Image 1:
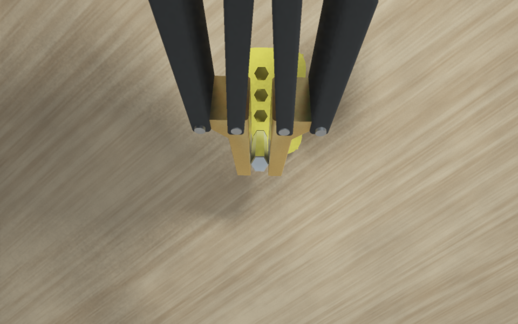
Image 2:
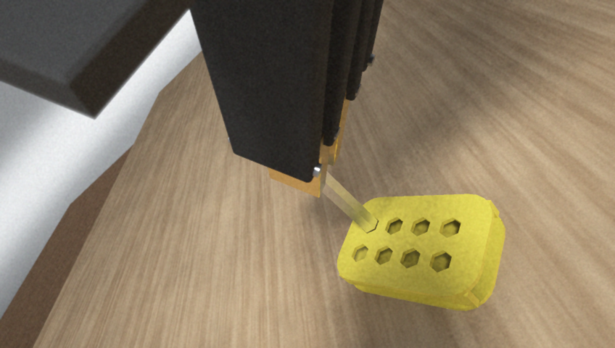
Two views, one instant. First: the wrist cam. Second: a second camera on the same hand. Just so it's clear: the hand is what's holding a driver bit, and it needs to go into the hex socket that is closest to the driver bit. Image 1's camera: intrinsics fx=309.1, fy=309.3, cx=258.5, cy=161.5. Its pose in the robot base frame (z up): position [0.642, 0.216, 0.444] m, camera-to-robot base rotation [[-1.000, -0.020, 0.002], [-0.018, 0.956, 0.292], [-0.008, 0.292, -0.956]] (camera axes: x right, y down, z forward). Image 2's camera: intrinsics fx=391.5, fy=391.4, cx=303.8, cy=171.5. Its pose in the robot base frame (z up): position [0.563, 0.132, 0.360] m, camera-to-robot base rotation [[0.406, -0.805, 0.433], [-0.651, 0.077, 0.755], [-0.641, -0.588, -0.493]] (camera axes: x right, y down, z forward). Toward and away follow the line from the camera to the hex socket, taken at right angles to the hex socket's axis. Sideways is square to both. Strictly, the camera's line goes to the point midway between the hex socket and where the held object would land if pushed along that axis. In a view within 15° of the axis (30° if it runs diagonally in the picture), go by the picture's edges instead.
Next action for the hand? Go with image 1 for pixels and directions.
It's lined up and straight, so slide it straight in.
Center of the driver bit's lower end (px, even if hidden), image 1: x=260, y=136
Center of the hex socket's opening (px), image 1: x=260, y=136
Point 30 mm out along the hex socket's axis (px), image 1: x=260, y=146
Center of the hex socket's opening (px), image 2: x=370, y=225
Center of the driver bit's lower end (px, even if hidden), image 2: x=370, y=224
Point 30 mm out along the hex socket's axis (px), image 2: x=335, y=192
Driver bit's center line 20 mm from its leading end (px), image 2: x=347, y=203
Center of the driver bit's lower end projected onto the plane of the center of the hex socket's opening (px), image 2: x=370, y=225
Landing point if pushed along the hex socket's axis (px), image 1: x=260, y=136
